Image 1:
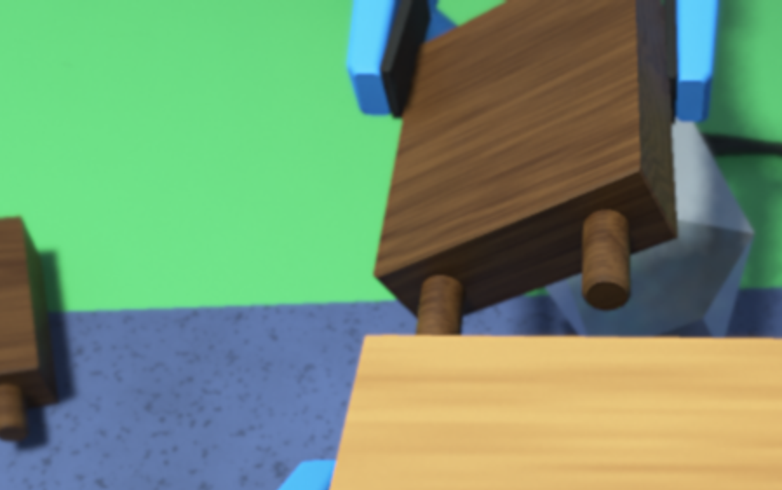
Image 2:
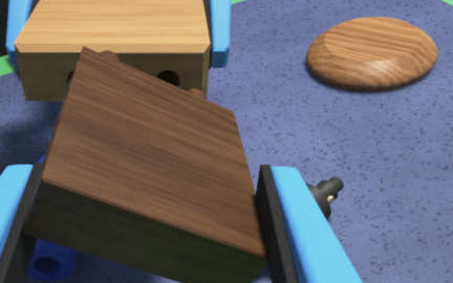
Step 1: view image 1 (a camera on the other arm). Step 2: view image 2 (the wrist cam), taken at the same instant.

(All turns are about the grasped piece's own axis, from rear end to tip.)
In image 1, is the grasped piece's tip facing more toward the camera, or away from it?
Toward
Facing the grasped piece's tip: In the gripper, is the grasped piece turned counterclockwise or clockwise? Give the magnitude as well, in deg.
Counterclockwise, 25°
